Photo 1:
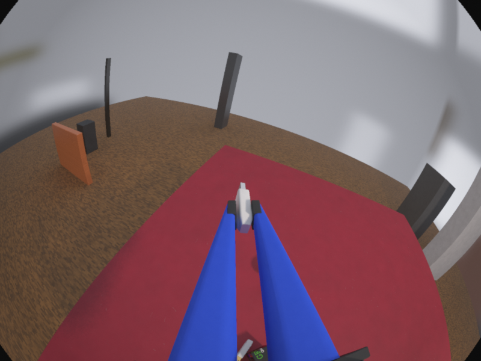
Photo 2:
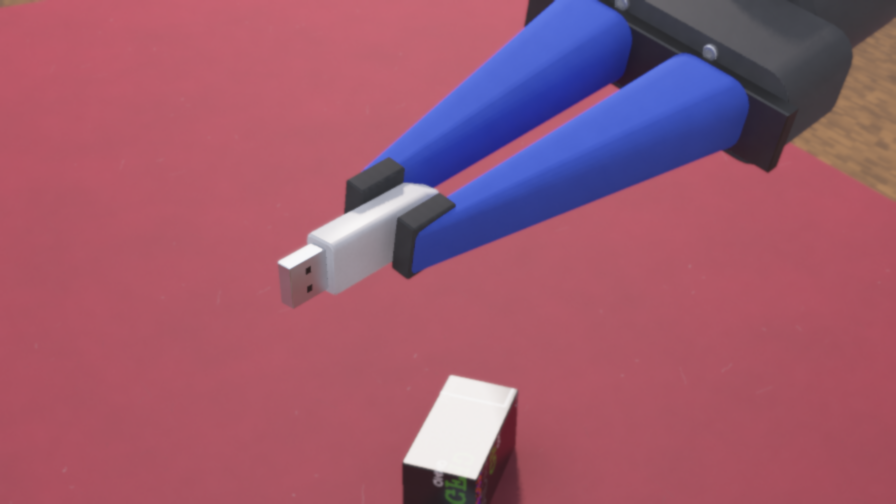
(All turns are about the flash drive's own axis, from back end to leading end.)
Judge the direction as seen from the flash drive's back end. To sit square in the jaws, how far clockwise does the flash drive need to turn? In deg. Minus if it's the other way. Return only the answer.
-12
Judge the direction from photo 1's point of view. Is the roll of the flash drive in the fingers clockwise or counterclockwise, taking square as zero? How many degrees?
12° clockwise
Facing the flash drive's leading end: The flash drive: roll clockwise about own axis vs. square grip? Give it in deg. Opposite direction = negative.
-12
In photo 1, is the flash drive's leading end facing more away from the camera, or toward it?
away
